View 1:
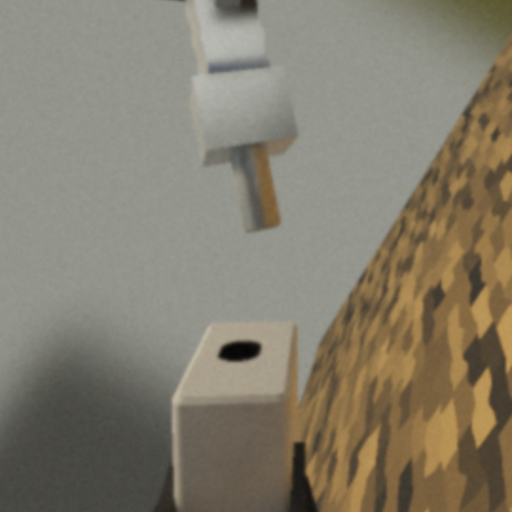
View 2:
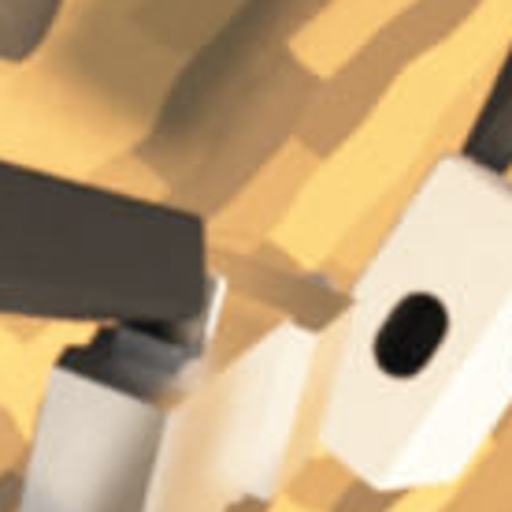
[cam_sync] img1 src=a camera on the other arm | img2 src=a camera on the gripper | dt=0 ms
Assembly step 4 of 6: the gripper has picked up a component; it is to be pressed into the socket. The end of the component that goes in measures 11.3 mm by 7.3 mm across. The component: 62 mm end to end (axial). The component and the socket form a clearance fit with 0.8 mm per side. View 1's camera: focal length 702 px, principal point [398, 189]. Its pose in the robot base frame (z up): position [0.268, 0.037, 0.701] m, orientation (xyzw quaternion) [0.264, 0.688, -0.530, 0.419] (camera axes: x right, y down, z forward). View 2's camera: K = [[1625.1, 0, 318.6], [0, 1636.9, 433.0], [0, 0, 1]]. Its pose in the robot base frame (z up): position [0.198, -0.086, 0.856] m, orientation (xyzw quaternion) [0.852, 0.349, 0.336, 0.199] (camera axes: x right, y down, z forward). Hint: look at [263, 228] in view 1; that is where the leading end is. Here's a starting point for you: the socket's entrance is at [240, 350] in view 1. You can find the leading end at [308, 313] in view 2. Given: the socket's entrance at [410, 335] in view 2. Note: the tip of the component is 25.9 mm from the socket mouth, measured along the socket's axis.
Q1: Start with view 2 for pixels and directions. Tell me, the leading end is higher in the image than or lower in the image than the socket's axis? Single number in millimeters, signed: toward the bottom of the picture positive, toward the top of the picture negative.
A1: -0.9

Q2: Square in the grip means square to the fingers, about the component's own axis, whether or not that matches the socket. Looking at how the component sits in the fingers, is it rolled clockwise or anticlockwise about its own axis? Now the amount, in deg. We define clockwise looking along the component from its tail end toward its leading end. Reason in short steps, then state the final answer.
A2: Across its leading end, its midline runs from [283, 303] to [334, 323]
Square in the fingers, that would run from [282, 314] to [335, 312]
So it's rolled about 22° clockwise
So: 22° clockwise

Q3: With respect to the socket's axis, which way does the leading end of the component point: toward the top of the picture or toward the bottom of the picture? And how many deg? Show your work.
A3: Leading end at [308, 313]
50 mm back along its center line: [140, 446]
If it were straight, that would be at [116, 284]
The difference has a component of 158.0 px toward the bottom of the picture
At about 10.63 px/mm, that's 158.0 / 10.63 = 14.9 mm
Its tail end leans asin(14.9 / 50) = 17° that way, so its leading end points toward the top of the picture
So: 17° up

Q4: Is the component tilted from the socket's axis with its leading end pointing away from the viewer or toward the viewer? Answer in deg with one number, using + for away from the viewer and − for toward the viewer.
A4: +4

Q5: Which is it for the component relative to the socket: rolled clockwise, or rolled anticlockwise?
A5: Anticlockwise

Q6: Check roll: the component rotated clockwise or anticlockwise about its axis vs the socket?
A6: Anticlockwise

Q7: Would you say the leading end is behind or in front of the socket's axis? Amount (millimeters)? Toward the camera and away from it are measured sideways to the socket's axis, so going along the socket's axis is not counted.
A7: 5.1 mm behind

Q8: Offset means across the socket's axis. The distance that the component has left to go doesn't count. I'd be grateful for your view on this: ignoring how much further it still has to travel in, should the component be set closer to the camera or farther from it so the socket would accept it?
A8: closer
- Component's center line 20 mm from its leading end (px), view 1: [245, 136]
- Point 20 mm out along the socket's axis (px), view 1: [238, 258]
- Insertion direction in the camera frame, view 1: [-0.01, 0.99, 0.13]
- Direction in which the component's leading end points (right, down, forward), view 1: [0.21, 0.97, -0.08]
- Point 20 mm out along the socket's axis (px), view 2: [362, 328]
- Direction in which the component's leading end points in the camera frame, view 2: [0.32, -0.32, 0.89]
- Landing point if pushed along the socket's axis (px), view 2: [377, 323]
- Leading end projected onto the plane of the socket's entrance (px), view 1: [264, 347]
